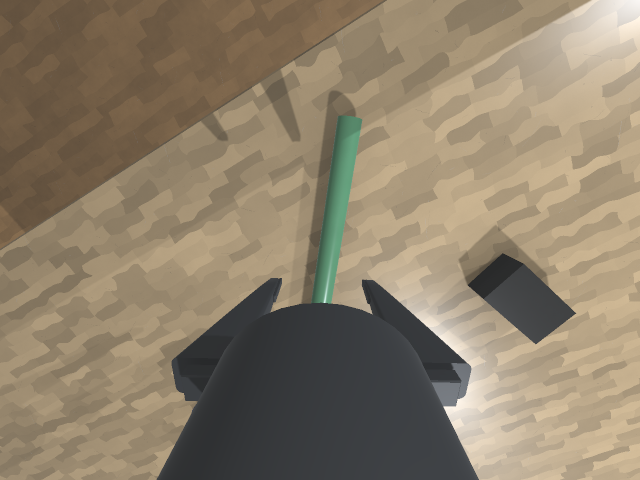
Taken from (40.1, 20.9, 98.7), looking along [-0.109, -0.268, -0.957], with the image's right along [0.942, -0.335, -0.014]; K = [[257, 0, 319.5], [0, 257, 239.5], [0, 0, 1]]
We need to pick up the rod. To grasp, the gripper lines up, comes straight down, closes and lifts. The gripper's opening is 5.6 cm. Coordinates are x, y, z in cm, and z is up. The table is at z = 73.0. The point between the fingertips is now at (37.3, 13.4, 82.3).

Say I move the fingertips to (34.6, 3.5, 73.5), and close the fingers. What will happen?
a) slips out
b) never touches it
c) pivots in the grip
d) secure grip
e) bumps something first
a
